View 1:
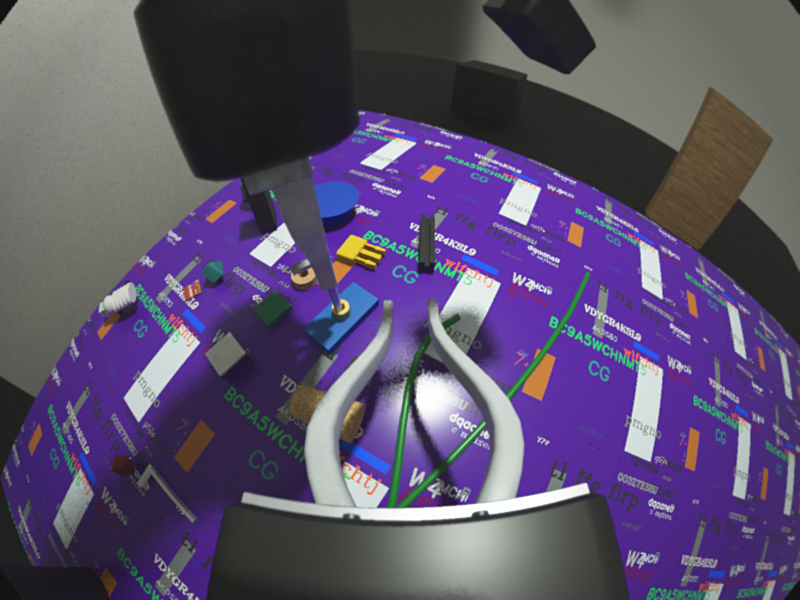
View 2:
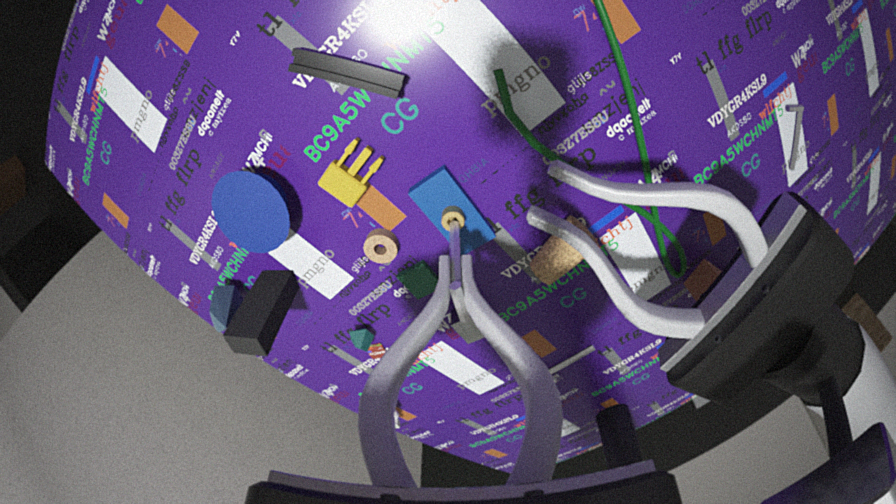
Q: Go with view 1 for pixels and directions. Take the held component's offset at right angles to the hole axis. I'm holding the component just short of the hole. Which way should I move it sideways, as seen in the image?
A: Right.
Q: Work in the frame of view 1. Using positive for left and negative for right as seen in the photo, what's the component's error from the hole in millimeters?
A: +1.4 mm
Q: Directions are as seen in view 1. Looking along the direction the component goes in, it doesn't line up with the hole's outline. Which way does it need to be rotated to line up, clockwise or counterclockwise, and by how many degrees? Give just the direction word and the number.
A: counterclockwise 21
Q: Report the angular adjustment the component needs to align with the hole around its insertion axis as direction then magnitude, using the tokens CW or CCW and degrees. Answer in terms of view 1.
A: CCW 21
